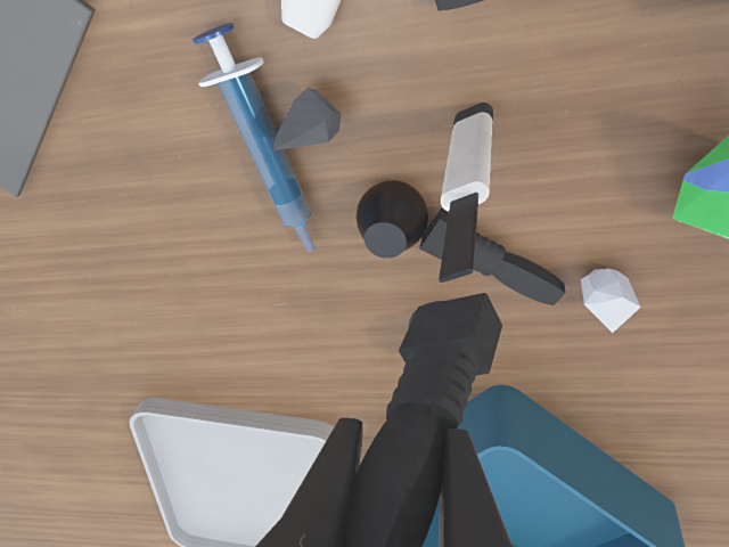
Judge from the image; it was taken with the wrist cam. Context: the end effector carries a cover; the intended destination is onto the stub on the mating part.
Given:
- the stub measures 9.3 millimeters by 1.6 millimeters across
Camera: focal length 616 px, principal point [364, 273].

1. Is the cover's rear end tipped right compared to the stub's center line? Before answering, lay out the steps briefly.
Leading end at [459, 316]
50 mm back along its center line: [393, 496]
If it were straight, that would be at [441, 504]
The difference has a component of 48.8 px left
At about 5.88 px/mm, that's 48.8 / 5.88 = 8.3 mm
Its rear end leans asin(8.3 / 50) = 10° that way, so its leading end points right
Answer: No
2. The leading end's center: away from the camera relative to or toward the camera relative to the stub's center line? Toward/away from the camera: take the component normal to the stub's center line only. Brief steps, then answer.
Leading end at [459, 316], stub at [455, 276]
Gap along the axis ≈ 13.3 mm
Pushed straight on, it lands at [462, 282]
Its miss has a component of 4.8 px away from the camera
Scale that way ≈ 3.21 px/mm
Offset = 4.8 / 3.21 = 1.5 mm
Answer: Away
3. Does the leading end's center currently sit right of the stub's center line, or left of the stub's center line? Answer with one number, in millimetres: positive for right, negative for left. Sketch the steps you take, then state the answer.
Leading end at [459, 316], stub at [455, 276]
Gap along the axis ≈ 13.3 mm
Pushed straight on, it lands at [462, 282]
Its miss has a component of 7.7 px right
Scale that way ≈ 4.04 px/mm
Offset = 7.7 / 4.04 = 1.9 mm
Answer: 1.9
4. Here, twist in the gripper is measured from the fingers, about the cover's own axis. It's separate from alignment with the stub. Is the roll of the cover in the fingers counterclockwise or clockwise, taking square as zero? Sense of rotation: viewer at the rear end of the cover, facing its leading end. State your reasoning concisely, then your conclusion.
Across its leading end, its midline runs from [426, 322] to [495, 309]
Square in the fingers, that would run from [422, 306] to [497, 325]
So it's rolled about 30° counterclockwise
Answer: Counterclockwise
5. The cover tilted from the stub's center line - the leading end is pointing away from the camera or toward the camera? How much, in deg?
Toward, 1°
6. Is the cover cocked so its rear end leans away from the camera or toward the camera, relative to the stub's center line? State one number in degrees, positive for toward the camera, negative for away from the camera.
-1
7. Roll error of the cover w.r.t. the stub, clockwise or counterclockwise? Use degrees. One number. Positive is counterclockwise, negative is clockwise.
1
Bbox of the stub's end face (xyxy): [439, 270, 471, 282]
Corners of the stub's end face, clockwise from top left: [439, 280], [470, 270], [471, 273], [441, 282]
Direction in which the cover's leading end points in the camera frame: [0.34, -0.57, 0.74]
